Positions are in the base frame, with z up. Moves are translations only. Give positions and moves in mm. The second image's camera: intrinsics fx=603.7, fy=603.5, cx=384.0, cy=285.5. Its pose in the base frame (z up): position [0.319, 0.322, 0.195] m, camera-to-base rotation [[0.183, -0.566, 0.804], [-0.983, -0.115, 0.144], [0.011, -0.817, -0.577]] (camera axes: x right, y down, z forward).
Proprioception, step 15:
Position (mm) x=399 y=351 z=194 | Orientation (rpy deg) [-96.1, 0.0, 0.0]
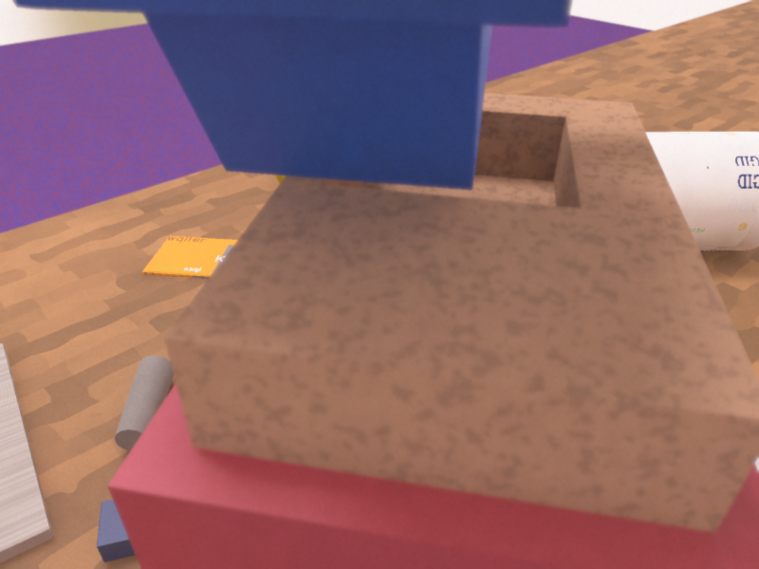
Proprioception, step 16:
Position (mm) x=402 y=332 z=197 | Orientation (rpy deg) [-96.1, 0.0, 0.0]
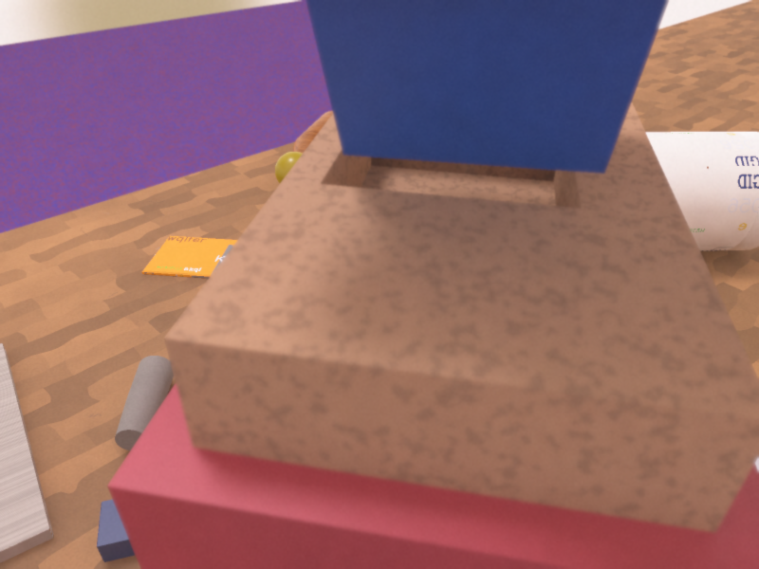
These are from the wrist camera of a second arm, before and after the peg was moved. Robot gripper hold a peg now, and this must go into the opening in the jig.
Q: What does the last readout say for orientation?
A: [-96.1, 0.0, 0.0]
